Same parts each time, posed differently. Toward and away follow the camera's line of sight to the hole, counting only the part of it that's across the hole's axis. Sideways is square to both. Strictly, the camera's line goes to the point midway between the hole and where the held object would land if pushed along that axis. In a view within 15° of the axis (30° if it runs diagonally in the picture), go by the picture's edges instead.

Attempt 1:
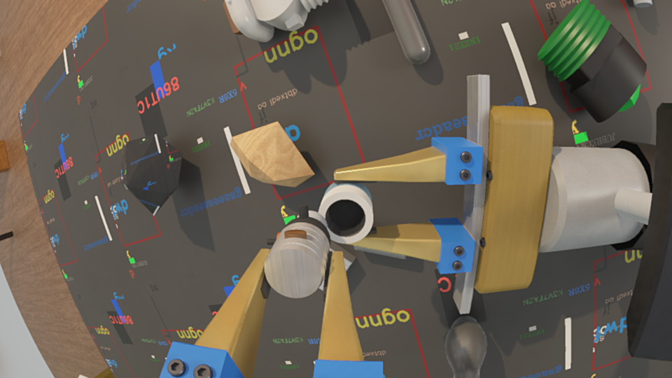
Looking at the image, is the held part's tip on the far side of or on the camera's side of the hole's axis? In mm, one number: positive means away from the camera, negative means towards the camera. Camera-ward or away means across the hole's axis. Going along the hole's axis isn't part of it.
7.2
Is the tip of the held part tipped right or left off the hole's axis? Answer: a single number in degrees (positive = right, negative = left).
0
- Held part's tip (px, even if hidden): (311,225)
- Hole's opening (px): (345,218)

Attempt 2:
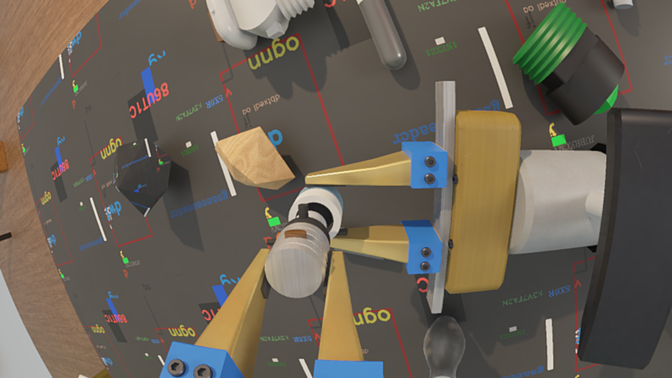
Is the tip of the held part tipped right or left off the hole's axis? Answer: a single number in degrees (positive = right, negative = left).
0
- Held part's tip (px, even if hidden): (310,225)
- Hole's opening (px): (314,220)

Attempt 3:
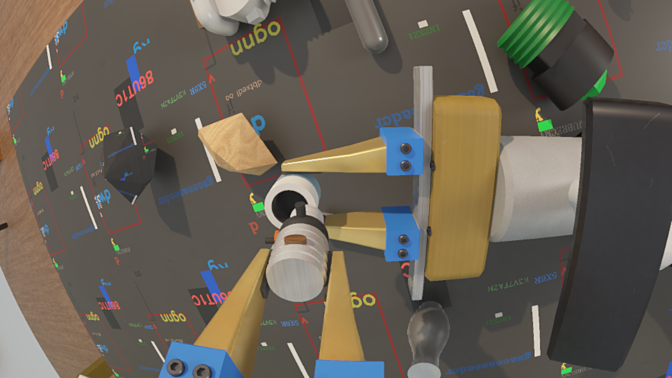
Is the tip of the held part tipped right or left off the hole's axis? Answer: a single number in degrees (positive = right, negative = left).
-4
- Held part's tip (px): (307,218)
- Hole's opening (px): (290,208)

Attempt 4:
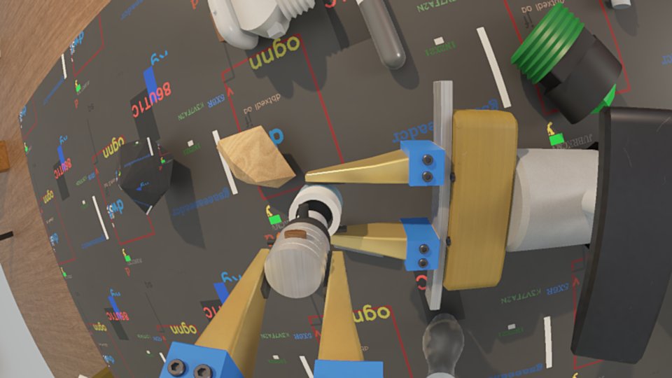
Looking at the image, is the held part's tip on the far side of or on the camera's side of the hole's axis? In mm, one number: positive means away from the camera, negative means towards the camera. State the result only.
0.0
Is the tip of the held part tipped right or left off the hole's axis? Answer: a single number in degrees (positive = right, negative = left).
0
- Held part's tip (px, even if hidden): (311,225)
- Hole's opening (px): (314,217)
